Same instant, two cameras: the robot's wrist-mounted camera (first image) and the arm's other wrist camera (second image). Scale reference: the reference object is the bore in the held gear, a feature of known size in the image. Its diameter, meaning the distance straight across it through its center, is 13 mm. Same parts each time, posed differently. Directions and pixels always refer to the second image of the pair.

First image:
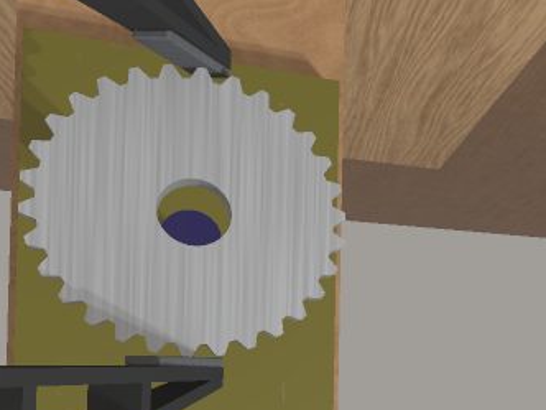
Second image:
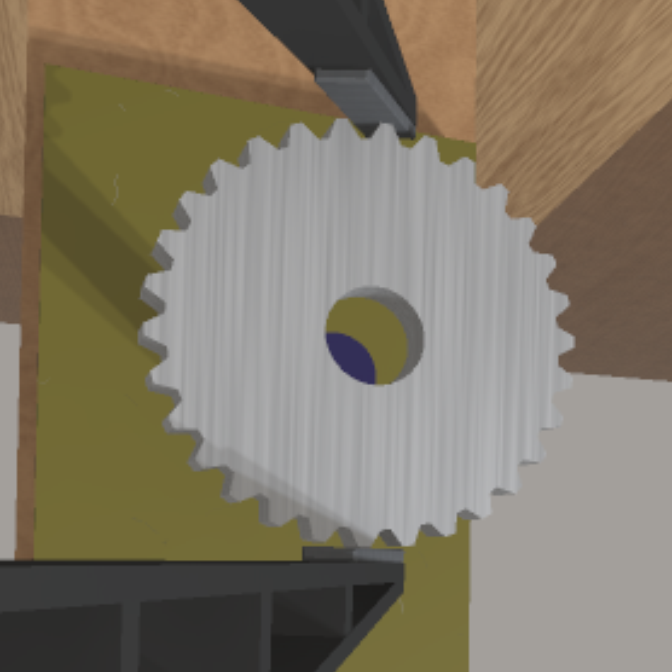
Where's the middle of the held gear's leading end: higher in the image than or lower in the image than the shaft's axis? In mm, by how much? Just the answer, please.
1.5 mm higher
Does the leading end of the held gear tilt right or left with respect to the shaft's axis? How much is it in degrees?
0°
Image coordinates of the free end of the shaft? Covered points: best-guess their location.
x=334, y=372
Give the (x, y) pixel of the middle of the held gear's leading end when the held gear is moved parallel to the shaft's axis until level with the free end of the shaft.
x=336, y=362

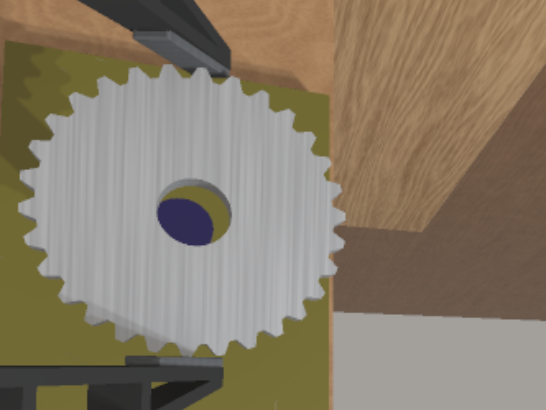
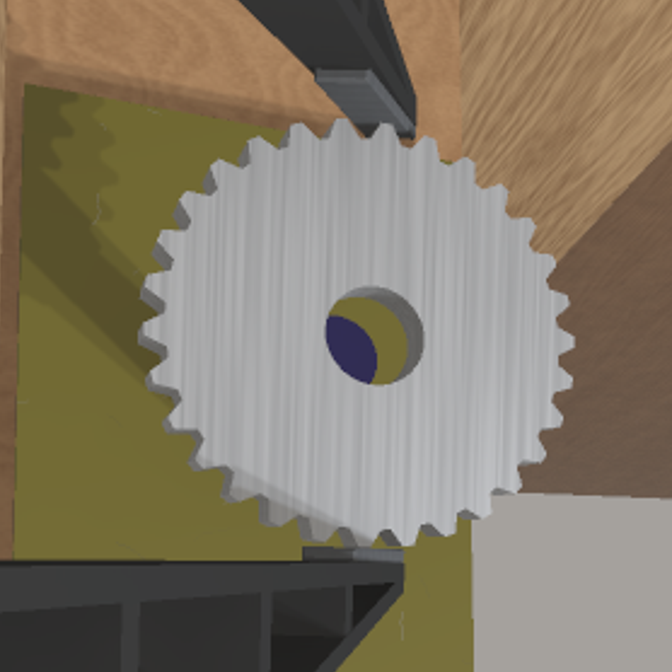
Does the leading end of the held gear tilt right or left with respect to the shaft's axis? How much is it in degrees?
1° right
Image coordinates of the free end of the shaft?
x=334, y=356
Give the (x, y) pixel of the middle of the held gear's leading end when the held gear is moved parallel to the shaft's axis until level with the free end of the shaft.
x=349, y=356

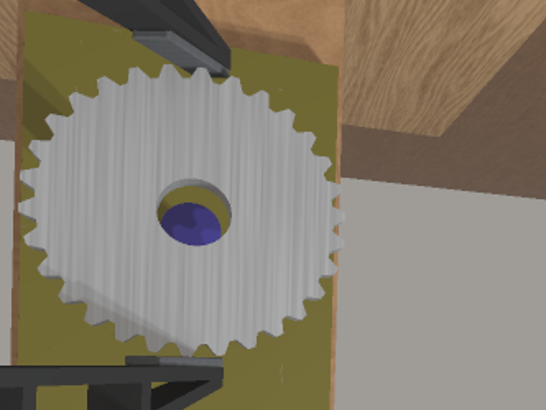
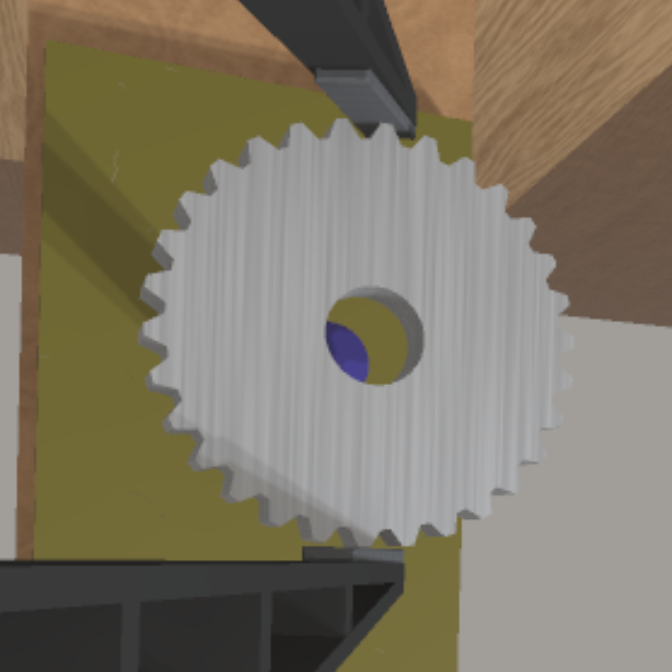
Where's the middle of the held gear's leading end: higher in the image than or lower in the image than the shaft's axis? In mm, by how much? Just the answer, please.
0.0 mm
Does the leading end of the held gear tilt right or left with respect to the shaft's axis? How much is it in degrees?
0°
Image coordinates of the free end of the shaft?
x=328, y=361
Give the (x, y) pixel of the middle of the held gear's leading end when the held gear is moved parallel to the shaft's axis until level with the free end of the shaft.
x=329, y=361

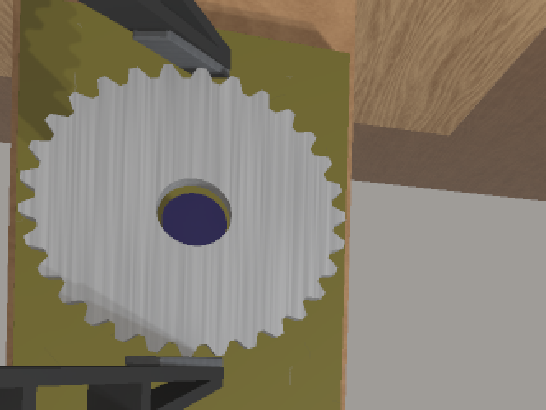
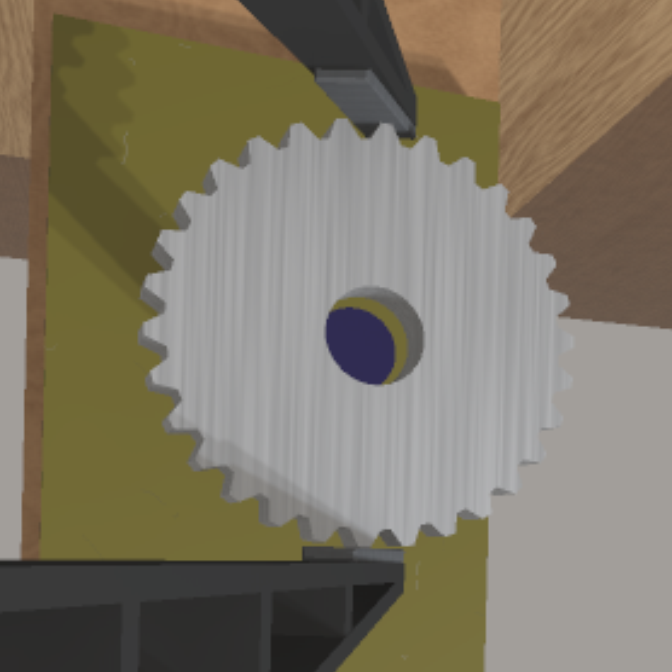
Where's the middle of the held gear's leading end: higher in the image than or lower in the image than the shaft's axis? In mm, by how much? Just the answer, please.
0.0 mm
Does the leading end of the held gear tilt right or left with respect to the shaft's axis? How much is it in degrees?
0°
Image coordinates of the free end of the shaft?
x=353, y=350
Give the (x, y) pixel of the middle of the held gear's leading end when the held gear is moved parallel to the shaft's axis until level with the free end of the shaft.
x=351, y=350

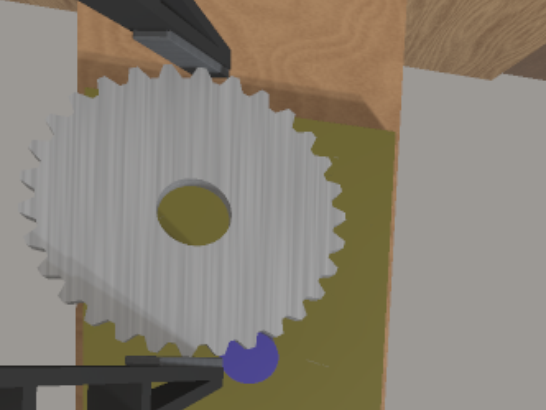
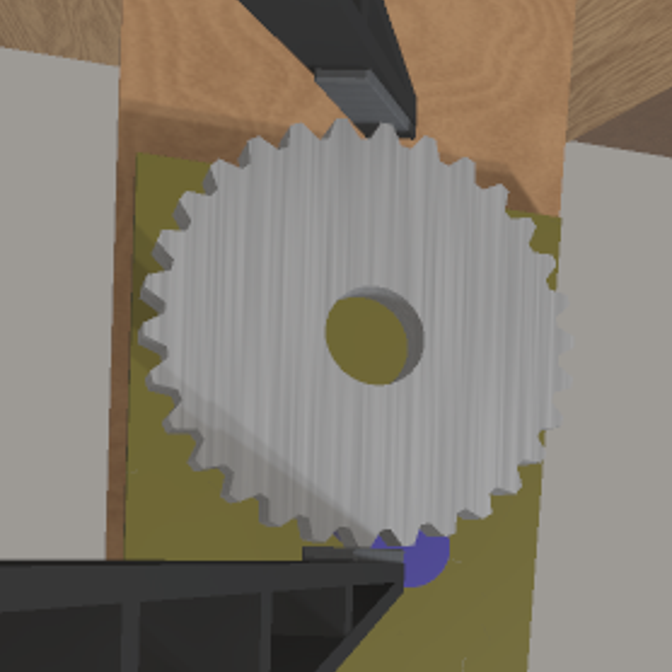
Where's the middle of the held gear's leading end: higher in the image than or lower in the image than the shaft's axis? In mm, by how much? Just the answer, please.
31.0 mm higher
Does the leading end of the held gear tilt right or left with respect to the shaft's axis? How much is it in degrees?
3° left
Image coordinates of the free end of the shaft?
x=411, y=548
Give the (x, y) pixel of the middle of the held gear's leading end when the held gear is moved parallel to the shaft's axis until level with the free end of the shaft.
x=344, y=343

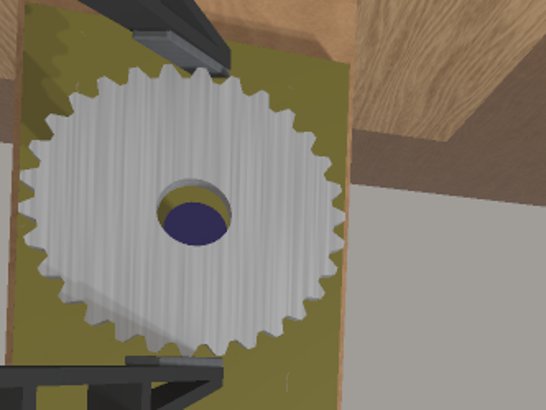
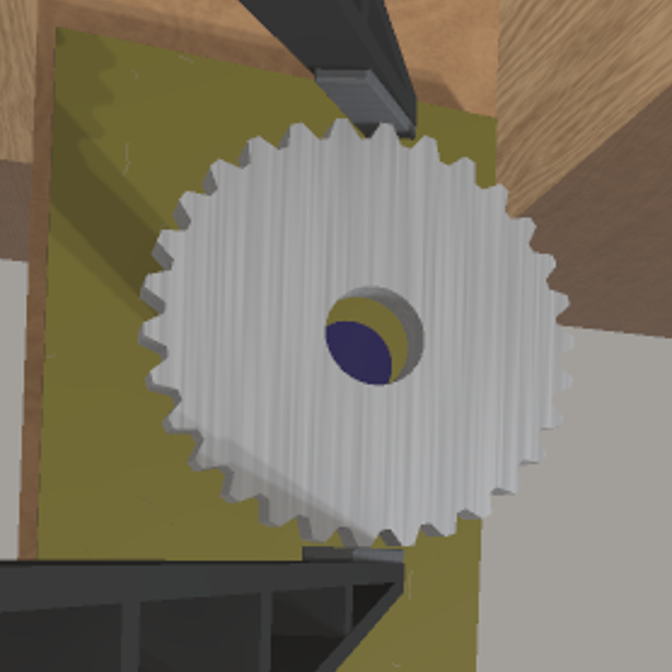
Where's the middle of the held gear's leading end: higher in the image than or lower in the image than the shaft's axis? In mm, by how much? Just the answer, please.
1.4 mm higher
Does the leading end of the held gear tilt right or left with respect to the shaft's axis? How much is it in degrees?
0°
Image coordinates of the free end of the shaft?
x=350, y=363
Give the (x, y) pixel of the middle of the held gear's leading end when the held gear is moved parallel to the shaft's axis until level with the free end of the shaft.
x=346, y=352
